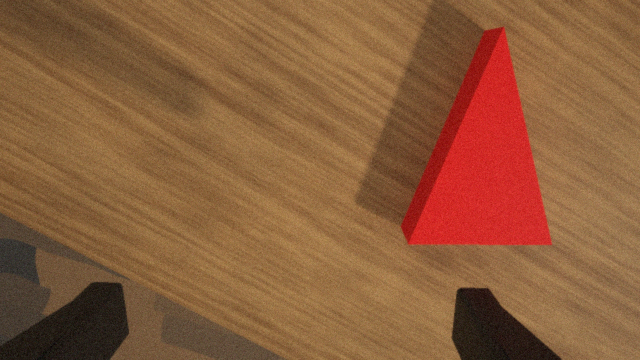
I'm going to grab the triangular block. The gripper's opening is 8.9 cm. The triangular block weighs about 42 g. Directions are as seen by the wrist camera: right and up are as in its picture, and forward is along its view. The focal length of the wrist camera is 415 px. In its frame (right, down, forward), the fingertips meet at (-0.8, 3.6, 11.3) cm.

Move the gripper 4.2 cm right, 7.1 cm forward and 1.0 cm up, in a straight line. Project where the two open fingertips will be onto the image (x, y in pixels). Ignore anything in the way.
(294, 236) and (496, 239)

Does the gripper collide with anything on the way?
Yes.

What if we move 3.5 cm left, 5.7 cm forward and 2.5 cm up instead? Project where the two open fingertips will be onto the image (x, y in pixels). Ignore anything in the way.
(105, 204) and (321, 207)
